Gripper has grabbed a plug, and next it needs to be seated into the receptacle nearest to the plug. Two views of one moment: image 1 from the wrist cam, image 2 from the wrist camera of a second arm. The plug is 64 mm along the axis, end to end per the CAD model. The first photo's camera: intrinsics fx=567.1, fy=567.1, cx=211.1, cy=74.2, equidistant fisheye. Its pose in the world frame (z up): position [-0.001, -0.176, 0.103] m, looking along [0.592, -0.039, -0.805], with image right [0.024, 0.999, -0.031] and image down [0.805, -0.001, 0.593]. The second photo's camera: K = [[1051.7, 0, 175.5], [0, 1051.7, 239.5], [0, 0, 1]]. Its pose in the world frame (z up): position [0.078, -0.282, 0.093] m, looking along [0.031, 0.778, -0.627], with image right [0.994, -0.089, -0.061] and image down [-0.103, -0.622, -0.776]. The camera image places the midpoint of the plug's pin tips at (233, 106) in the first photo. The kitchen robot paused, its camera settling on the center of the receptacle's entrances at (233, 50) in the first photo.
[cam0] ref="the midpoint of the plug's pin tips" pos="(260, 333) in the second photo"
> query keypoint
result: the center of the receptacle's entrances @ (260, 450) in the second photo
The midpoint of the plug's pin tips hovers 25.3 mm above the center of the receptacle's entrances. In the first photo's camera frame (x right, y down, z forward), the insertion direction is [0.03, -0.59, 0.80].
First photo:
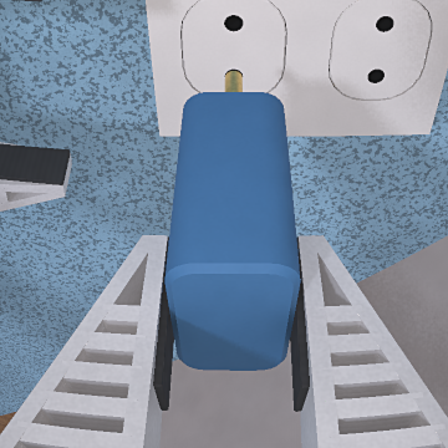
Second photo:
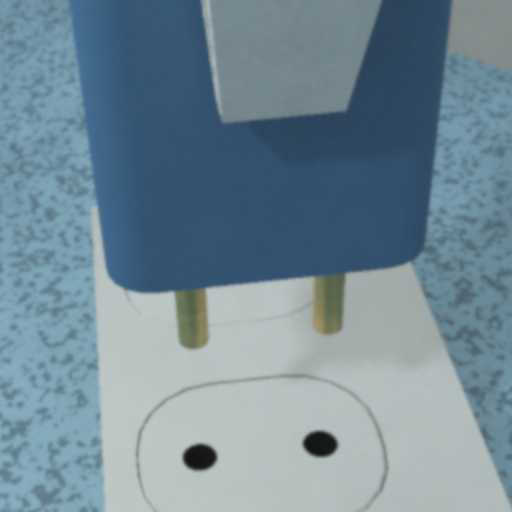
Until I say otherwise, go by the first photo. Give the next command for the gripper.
It's lined up and straight, so push it straight in.
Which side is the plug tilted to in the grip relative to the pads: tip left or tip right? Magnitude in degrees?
0°
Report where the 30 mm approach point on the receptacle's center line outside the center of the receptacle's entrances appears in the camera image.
(233, 116)
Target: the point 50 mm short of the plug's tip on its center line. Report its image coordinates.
(232, 266)
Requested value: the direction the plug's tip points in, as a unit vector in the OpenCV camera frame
[0.03, -0.59, 0.81]
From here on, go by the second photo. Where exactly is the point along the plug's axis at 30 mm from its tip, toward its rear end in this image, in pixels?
(257, 159)
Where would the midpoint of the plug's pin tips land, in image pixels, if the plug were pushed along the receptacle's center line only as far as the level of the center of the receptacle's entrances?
(262, 450)
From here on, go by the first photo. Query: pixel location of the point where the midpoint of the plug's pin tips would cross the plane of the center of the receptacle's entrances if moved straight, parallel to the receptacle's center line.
(233, 51)
